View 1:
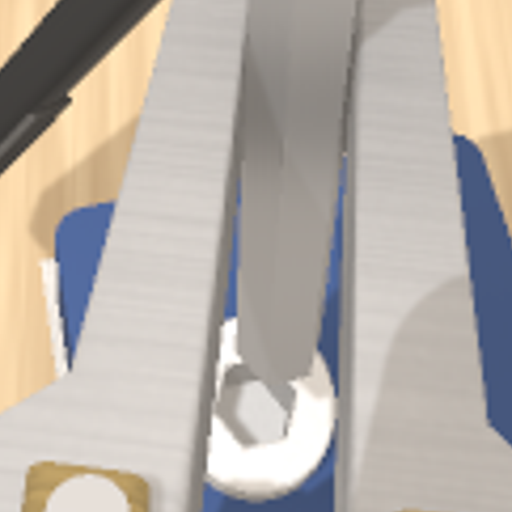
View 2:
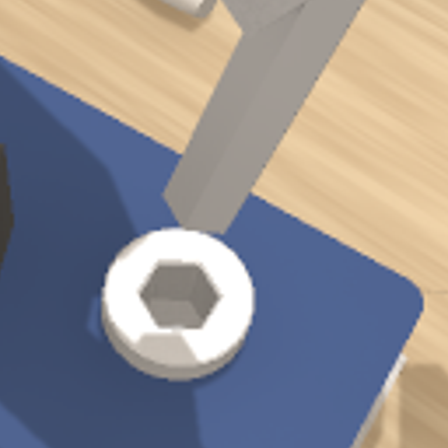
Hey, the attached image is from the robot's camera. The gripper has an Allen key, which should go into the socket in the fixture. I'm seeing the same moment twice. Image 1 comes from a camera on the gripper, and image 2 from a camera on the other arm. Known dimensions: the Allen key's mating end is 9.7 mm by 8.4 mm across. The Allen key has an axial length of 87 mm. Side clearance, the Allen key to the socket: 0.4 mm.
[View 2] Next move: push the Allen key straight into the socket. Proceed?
Not yet. Swing the Allen key's rear end 7° to the left, pivoting on its tip. Then slide it straight in.
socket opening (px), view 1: (256, 400)
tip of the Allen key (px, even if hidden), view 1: (277, 344)
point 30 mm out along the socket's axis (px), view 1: (282, 330)
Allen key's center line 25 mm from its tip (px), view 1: (286, 243)
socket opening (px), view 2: (179, 294)
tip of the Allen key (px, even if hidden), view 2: (201, 201)
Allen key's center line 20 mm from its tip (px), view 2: (248, 117)
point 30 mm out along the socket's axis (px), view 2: (208, 182)
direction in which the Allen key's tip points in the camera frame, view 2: [-0.26, 0.47, 0.84]
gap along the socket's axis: 25.3 mm
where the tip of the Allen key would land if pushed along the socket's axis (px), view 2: (178, 293)
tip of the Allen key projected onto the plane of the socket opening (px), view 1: (256, 401)
